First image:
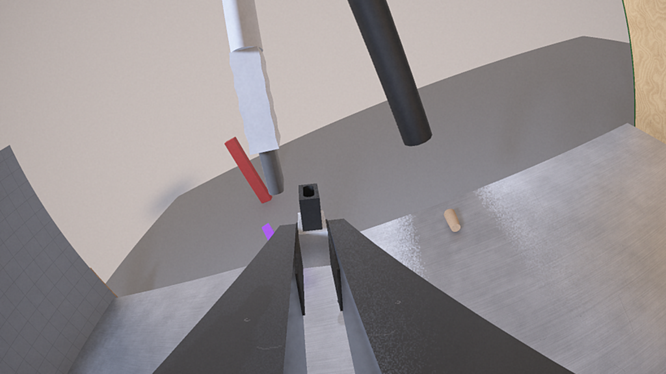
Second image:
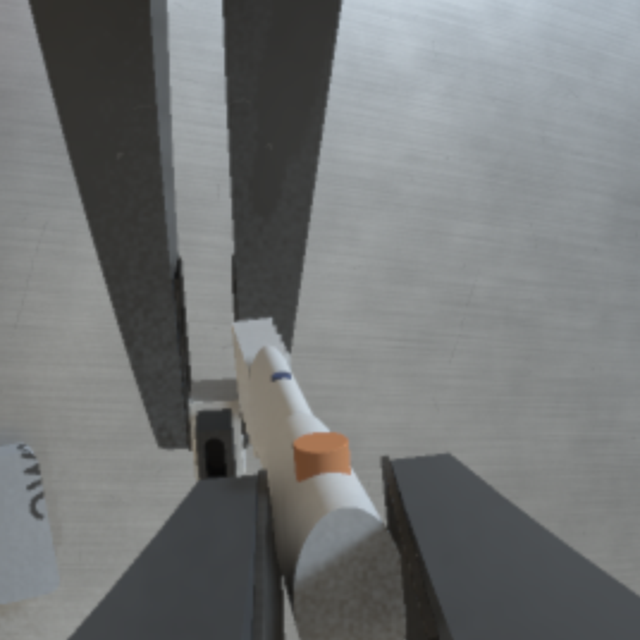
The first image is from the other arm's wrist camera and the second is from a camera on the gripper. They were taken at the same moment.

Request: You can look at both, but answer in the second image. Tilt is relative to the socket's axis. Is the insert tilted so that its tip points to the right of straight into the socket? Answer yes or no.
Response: no
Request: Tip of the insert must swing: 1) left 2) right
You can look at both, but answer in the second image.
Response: 2
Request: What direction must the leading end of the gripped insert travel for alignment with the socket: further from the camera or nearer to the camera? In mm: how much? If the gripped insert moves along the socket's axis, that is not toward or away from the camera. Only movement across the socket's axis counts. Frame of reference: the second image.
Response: 26 mm further
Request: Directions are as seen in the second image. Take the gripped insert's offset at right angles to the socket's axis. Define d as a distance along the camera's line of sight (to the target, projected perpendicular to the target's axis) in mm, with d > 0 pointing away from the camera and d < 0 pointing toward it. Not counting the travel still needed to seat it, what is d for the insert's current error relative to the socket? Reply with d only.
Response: -26
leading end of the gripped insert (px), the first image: (277, 187)
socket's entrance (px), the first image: (308, 191)
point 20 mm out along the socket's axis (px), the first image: (302, 132)
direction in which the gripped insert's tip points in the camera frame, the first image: [0.16, 0.91, 0.37]
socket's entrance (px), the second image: (215, 464)
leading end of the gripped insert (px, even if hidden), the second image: (248, 346)
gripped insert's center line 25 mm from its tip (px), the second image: (266, 393)
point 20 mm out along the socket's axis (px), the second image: (213, 510)
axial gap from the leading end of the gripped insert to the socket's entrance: 12 mm
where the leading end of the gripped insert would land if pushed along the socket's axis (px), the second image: (248, 327)
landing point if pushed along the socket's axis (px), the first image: (283, 230)
